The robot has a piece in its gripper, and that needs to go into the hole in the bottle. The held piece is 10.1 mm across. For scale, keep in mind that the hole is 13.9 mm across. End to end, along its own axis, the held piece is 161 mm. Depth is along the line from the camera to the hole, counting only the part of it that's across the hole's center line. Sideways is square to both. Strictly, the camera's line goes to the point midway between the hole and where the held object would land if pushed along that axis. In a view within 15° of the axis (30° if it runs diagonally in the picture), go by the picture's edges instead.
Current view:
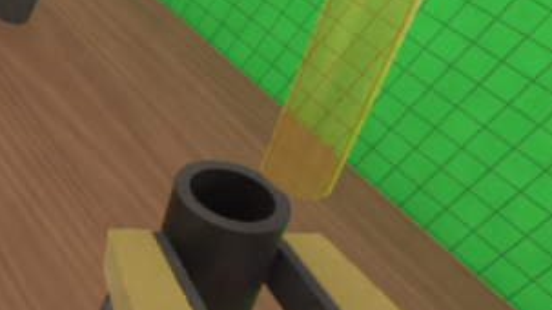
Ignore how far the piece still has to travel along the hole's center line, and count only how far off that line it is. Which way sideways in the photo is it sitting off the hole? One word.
right
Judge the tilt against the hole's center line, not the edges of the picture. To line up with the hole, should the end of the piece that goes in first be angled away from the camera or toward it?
toward
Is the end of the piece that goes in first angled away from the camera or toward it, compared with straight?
away
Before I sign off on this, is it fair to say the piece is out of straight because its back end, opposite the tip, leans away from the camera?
No
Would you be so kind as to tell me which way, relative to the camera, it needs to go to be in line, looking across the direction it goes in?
Away from the camera
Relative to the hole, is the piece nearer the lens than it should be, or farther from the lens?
Nearer
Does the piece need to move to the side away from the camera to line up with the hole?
Yes
